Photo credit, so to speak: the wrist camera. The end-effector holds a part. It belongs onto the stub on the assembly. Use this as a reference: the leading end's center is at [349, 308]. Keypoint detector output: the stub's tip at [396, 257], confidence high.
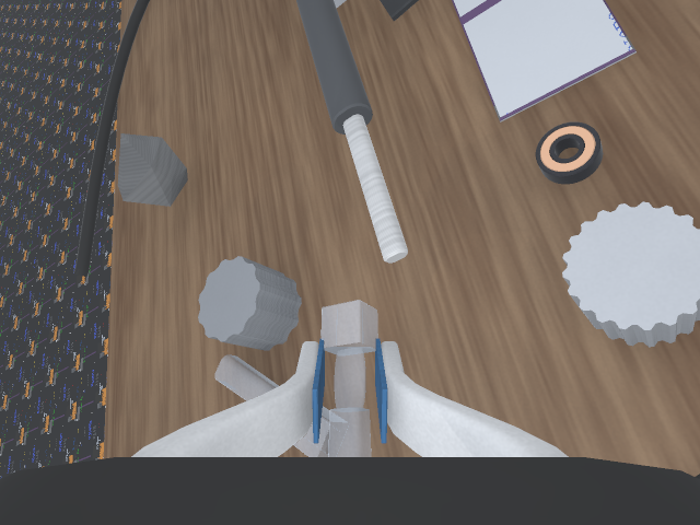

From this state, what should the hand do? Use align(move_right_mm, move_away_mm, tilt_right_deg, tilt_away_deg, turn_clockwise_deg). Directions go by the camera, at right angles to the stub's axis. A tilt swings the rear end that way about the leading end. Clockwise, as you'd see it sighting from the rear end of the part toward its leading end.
align(15.7, -8.7, 13, -2, -2)
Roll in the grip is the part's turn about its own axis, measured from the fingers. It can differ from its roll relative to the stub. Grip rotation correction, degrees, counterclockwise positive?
-32°
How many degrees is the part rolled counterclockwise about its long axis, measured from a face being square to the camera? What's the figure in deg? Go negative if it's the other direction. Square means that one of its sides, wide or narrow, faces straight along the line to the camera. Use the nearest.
32
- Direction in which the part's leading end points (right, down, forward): [0.00, -0.91, 0.42]
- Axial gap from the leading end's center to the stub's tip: 7 mm
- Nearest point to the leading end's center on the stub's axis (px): [403, 280]
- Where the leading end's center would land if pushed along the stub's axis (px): [344, 287]
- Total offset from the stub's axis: 18 mm
